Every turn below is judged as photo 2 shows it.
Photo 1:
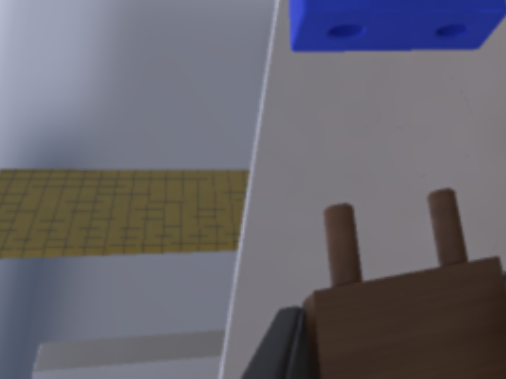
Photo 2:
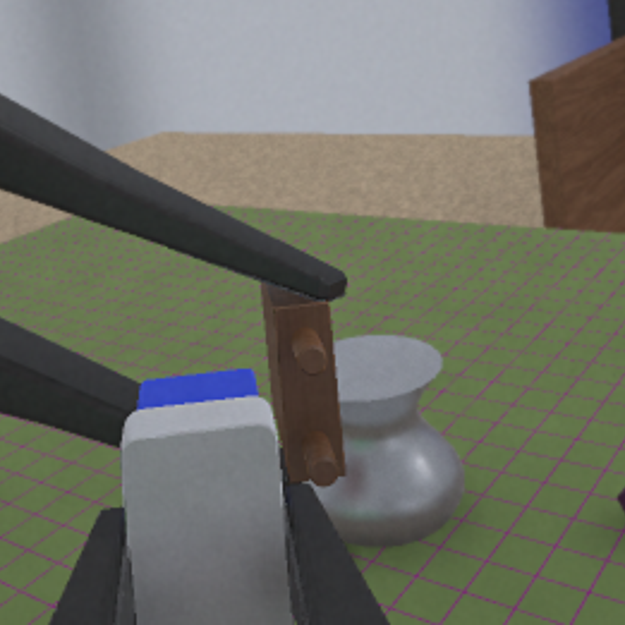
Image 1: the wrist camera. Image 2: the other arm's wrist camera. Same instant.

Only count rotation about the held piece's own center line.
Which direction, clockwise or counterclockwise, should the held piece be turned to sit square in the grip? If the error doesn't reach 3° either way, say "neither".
clockwise

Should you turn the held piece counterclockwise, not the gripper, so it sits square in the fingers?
no
